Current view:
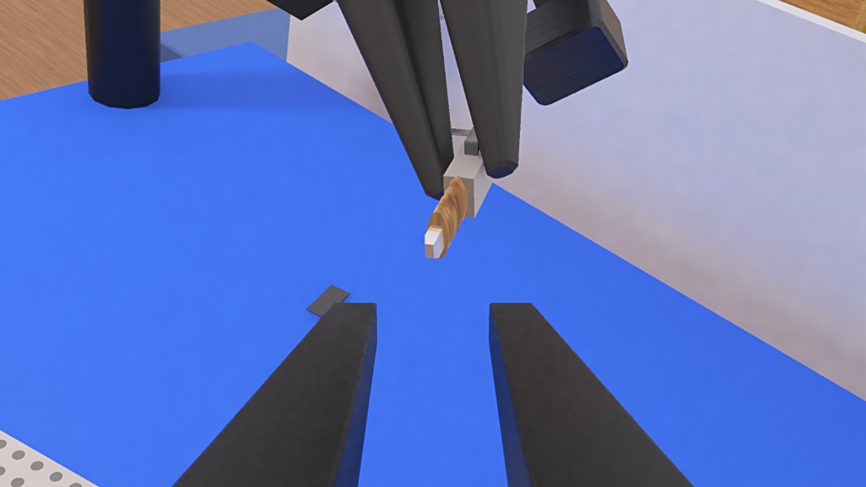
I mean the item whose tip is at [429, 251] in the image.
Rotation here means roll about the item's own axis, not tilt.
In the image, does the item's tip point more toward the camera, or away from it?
toward
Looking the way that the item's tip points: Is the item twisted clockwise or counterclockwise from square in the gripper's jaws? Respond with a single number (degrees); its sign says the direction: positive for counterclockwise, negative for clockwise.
+29
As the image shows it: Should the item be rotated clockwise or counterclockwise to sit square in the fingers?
counterclockwise
